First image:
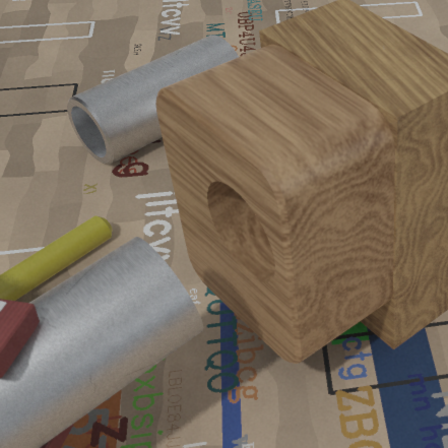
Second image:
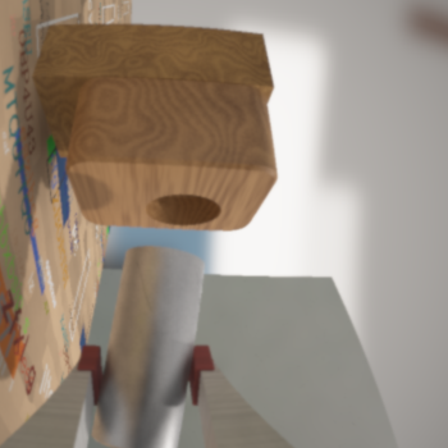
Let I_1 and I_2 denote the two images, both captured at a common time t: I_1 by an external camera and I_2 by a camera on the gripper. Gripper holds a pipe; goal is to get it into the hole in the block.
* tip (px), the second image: (165, 260)
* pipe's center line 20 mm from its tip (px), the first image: (103, 328)
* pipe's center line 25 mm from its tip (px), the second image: (155, 321)
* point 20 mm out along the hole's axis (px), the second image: (182, 256)
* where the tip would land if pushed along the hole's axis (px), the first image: (237, 245)
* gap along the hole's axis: 22.9 mm

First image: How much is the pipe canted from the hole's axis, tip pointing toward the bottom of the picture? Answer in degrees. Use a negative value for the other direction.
-5
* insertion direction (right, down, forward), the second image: [0.05, -0.92, 0.39]

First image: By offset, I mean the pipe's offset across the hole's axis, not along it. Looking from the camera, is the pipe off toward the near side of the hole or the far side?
Far side

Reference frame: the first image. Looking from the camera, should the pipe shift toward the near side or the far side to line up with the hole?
Near side
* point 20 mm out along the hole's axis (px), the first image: (178, 266)
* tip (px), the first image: (168, 284)

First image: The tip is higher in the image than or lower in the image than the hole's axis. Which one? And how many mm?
lower, 2.9 mm

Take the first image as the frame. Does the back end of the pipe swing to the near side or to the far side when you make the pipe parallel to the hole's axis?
near side
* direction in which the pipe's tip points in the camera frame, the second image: [0.17, -0.91, 0.39]
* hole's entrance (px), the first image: (240, 232)
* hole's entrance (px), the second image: (183, 211)
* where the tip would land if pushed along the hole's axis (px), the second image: (167, 207)

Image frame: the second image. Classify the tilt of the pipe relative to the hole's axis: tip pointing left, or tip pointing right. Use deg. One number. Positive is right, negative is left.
7

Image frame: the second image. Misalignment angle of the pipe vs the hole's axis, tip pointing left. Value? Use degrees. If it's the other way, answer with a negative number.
-7

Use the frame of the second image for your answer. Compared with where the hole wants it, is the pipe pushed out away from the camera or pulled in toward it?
Pulled in

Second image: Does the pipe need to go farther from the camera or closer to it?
Farther from the camera, by 3.1 mm.
